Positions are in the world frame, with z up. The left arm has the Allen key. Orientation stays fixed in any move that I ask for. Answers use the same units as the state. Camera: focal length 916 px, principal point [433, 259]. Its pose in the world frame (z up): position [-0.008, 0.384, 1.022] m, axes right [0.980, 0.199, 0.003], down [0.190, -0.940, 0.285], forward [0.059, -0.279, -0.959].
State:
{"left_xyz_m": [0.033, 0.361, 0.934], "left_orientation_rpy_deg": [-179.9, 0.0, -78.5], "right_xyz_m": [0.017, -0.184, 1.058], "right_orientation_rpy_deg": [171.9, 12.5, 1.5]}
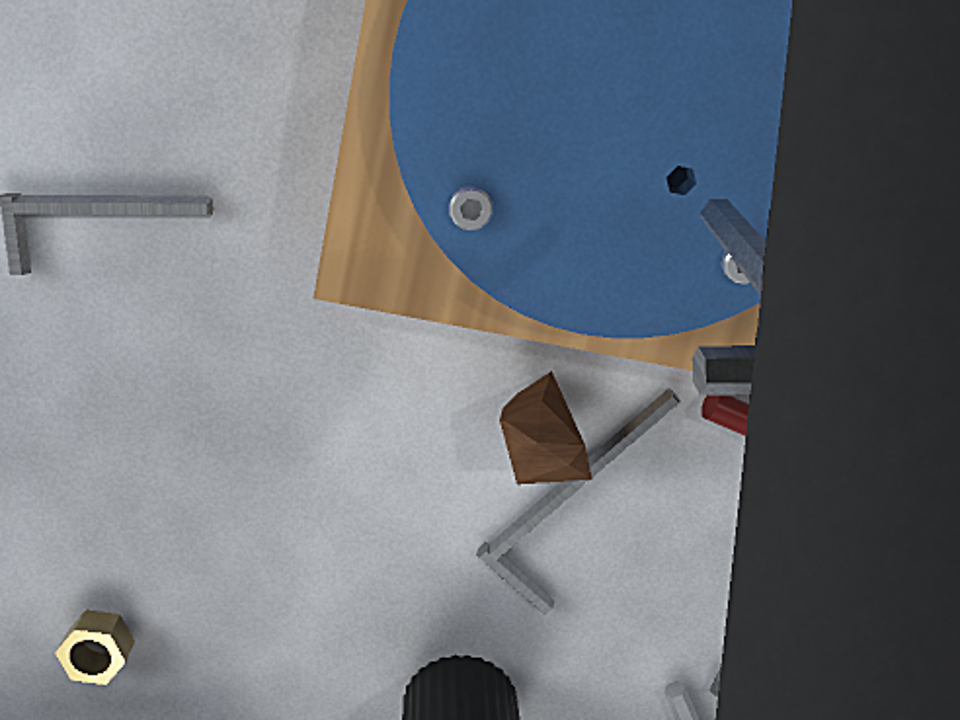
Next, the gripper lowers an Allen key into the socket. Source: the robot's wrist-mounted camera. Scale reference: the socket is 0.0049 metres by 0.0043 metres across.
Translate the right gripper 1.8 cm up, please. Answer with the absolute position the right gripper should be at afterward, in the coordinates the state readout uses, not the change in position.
[0.017, -0.184, 1.076]
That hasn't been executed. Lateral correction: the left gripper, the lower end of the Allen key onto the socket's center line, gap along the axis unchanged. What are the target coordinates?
[0.036, 0.360, 0.934]
